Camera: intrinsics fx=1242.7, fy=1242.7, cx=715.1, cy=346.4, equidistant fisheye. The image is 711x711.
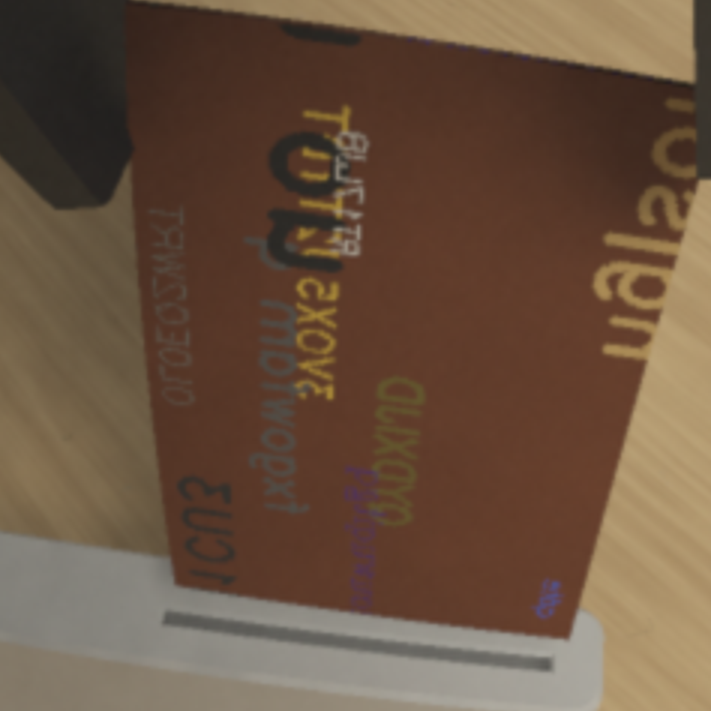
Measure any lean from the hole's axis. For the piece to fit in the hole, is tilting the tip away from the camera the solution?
Yes

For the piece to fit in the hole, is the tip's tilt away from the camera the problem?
No

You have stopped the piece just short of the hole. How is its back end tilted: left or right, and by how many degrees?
Right, 3°

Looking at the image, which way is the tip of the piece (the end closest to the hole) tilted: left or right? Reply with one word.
left

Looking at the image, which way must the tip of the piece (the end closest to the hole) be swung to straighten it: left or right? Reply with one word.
right

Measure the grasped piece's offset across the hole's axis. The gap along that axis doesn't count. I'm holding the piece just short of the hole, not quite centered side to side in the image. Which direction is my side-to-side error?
Rightward.

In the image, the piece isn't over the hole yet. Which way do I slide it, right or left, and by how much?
Left, 2 mm
